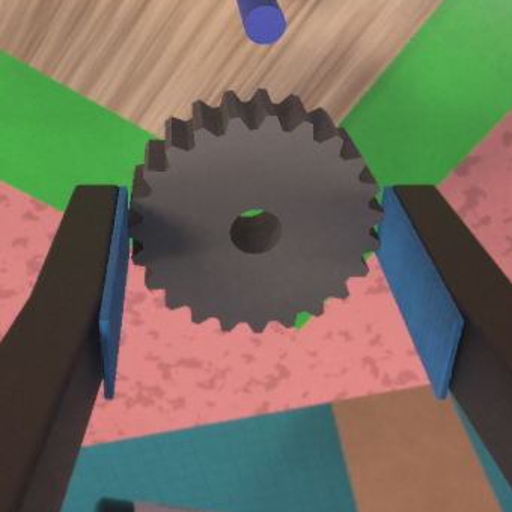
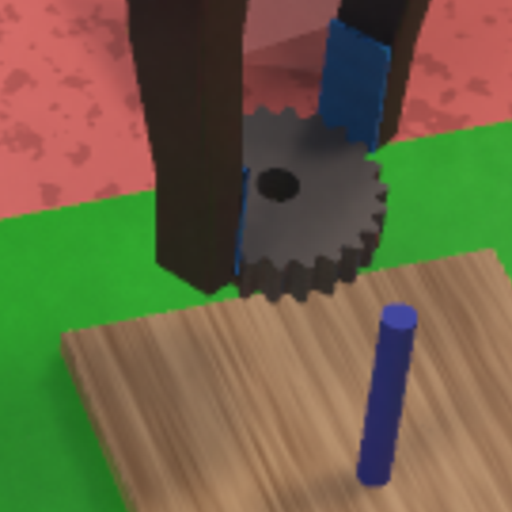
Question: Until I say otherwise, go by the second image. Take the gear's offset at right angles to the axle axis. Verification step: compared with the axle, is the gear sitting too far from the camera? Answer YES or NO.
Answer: YES
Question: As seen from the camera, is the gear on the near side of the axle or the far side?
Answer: far
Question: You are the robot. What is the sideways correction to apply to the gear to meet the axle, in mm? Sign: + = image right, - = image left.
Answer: +26 mm
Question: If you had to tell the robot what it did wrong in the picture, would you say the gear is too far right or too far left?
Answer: I'd say it's too far left.
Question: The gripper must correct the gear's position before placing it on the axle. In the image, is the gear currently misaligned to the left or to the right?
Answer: To the left
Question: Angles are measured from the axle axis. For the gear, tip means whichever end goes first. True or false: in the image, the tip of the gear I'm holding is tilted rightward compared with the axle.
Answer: False
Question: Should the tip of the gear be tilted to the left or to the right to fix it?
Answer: The tip should be tilted to the right.
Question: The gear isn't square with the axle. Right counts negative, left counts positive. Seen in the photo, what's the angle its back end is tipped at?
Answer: -2.1°
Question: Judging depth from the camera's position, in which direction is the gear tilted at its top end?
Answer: Toward the camera's position
